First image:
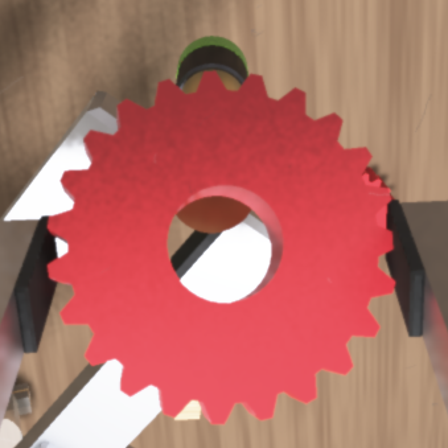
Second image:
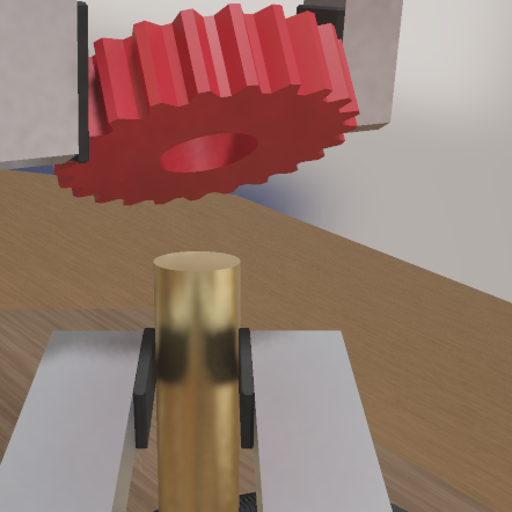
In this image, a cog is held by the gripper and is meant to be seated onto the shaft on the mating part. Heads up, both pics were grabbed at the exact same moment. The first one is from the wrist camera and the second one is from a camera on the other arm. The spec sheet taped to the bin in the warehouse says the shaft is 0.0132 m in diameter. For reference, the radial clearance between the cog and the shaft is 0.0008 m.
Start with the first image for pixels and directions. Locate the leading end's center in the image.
[217, 249]
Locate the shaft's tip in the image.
[212, 192]
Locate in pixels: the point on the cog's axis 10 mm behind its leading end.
[225, 243]
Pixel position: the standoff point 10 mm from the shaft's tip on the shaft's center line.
[211, 217]
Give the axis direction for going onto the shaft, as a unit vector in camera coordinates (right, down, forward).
[-0.01, -0.34, 0.94]
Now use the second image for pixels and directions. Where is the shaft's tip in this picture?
[196, 260]
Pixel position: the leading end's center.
[208, 153]
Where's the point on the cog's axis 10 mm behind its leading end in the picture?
[195, 90]
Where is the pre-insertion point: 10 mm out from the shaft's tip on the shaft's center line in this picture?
[196, 195]
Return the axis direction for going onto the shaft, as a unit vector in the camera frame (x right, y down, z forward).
[0.00, 0.96, 0.27]
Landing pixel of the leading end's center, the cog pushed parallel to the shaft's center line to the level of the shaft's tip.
[208, 262]
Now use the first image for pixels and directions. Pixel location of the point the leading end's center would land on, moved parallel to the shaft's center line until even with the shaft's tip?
[216, 205]
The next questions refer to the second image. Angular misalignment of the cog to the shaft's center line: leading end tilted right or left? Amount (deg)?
11 degrees right
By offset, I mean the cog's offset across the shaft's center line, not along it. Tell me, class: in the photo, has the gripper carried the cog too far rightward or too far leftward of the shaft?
It has carried it too far rightward.
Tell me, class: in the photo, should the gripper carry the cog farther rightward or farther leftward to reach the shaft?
It should carry it farther leftward.
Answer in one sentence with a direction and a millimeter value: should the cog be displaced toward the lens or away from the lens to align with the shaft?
It should be displaced 1.3 mm away from the lens.
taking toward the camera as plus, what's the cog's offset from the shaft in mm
+1.3 mm
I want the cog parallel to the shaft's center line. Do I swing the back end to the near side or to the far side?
Near side
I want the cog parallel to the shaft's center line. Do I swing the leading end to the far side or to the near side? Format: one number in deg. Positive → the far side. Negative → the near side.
26
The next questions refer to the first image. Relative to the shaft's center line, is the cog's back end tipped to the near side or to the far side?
Near side
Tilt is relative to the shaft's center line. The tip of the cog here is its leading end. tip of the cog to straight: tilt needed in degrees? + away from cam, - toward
-28°
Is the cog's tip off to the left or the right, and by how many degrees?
The left, 6°
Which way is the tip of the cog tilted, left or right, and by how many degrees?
Left, 6 degrees
